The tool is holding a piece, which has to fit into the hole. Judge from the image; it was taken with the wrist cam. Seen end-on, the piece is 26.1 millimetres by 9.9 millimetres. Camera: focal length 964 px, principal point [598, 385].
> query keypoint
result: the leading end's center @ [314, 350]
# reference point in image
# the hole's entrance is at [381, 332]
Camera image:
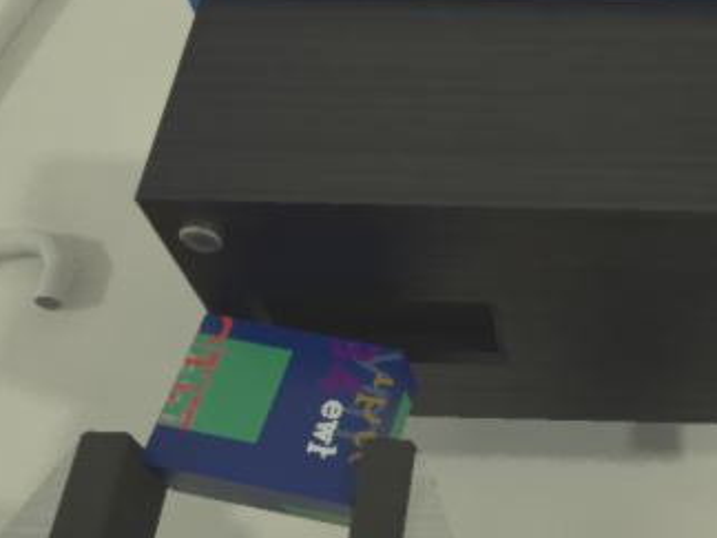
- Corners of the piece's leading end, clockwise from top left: [205, 313], [403, 350], [417, 385], [232, 350]
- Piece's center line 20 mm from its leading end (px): [258, 493]
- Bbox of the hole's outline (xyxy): [254, 302, 498, 360]
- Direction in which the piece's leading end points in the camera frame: [0.21, -0.88, 0.43]
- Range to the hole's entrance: 12.9 cm
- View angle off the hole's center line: 59°
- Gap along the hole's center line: 3 mm
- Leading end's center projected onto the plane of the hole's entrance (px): [317, 332]
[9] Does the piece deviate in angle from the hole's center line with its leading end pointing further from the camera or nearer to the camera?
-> Nearer
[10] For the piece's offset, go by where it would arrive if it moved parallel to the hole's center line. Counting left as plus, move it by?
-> -8 mm
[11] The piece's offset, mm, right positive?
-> -8 mm
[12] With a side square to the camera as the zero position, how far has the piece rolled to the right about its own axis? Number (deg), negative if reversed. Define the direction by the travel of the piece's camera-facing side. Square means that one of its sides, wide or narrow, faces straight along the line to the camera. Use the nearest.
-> -24
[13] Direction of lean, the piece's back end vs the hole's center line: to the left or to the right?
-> Left
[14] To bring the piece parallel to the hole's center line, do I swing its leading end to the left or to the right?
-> Left
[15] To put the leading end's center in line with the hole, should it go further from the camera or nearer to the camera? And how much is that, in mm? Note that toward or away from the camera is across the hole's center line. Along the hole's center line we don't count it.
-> Nearer, 3 mm
